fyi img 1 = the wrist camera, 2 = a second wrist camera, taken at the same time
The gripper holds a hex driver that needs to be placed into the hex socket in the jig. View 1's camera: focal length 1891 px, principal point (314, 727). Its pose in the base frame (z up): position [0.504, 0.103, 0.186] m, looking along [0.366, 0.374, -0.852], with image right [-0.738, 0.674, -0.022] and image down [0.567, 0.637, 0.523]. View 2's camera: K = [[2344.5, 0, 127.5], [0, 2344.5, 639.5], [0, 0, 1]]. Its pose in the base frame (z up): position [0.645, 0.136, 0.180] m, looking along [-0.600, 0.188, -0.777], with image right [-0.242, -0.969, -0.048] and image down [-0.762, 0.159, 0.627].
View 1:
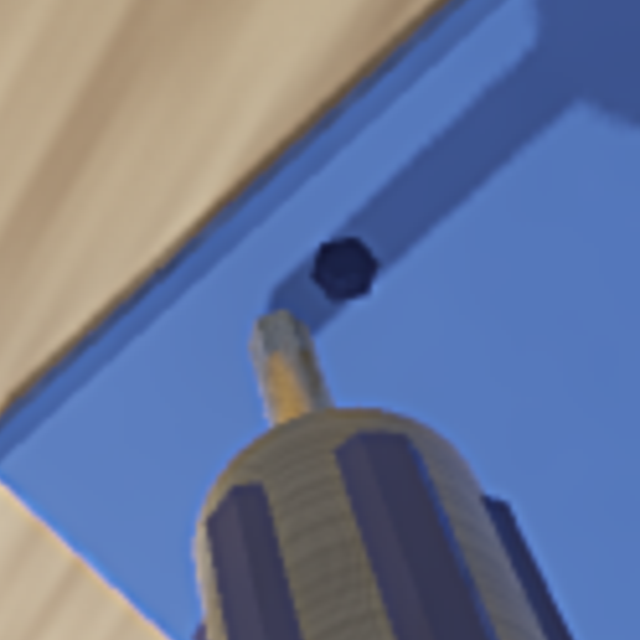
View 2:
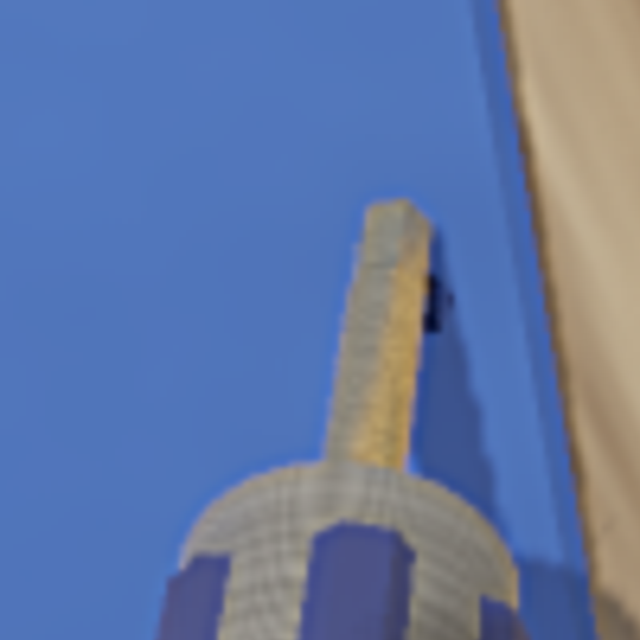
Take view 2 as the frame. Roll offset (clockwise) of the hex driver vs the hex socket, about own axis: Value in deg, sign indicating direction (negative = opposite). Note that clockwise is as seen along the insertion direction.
-3
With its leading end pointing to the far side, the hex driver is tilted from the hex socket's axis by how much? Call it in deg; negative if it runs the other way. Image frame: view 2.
-6
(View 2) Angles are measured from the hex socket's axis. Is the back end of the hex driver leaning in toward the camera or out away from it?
away
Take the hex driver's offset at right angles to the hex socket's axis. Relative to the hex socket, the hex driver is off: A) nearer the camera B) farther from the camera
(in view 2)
A
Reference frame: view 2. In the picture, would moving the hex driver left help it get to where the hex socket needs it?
No
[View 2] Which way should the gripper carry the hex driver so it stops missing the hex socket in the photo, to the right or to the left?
It should carry it to the right.
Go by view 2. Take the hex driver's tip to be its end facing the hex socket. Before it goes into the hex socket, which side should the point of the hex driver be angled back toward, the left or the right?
It should be angled back toward the left.
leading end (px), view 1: (278, 336)
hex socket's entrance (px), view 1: (344, 269)
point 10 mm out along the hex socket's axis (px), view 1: (343, 304)
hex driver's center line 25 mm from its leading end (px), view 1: (312, 447)
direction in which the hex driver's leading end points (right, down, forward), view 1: [-0.13, -0.55, 0.82]
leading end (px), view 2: (395, 225)
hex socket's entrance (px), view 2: (414, 304)
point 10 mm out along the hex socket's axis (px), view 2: (420, 369)
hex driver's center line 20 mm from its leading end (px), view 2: (374, 381)
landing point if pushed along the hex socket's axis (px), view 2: (394, 213)
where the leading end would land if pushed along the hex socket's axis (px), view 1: (278, 330)
